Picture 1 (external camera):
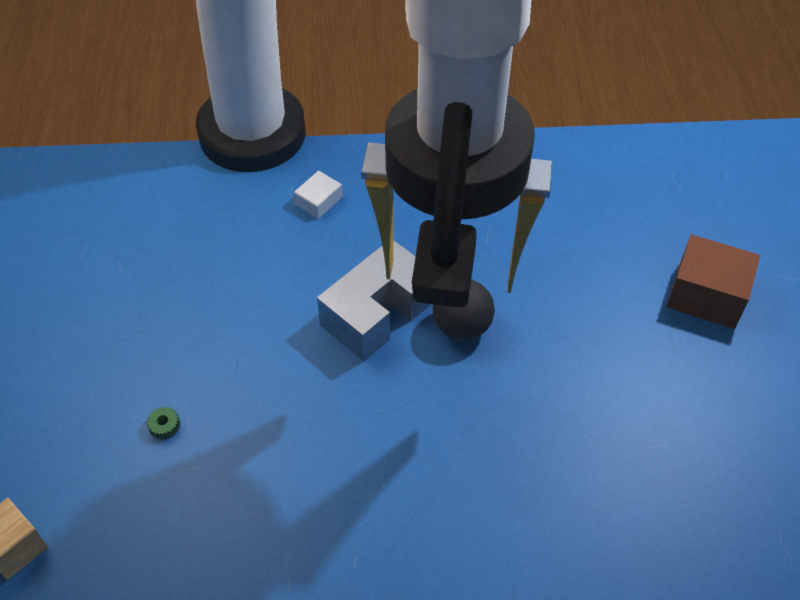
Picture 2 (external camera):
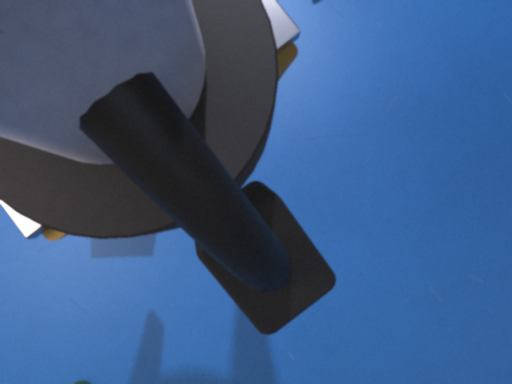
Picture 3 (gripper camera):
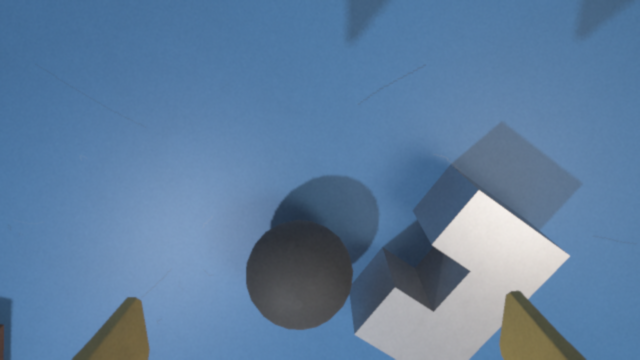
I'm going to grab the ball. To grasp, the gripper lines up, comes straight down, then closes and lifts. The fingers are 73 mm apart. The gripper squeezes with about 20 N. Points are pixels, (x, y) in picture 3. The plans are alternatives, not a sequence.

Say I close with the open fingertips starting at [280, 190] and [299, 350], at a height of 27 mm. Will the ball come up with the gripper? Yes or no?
Yes

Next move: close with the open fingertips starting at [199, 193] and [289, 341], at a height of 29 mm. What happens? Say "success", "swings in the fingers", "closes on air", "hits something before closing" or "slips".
slips

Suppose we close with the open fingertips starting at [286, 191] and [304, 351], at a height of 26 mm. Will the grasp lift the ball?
Yes.
